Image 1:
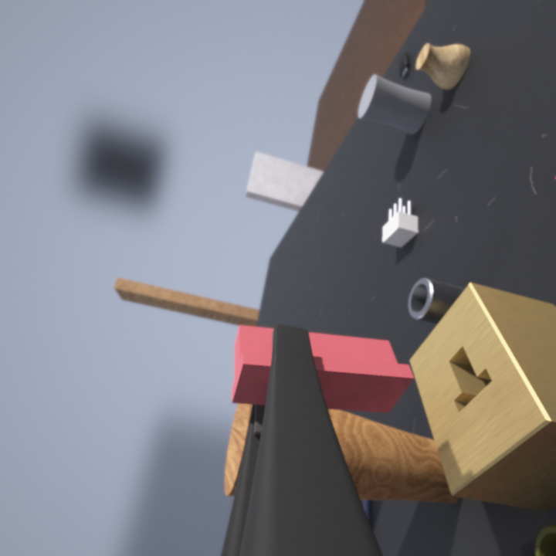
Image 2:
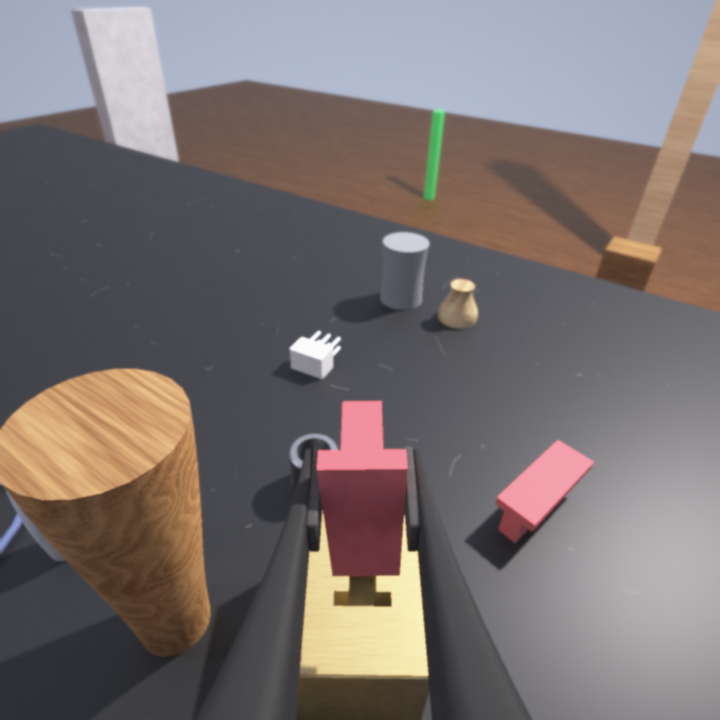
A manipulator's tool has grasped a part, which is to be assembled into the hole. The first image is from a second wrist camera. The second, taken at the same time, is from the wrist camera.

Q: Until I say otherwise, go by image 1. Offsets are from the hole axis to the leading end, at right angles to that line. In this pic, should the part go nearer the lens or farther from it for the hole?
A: Farther

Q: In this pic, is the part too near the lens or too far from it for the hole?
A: Too near

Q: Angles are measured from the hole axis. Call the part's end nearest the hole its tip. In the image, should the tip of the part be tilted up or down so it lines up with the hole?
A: down

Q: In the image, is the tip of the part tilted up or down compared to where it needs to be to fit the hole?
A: up

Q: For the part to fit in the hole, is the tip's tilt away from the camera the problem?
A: Yes

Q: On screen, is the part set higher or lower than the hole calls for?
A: lower
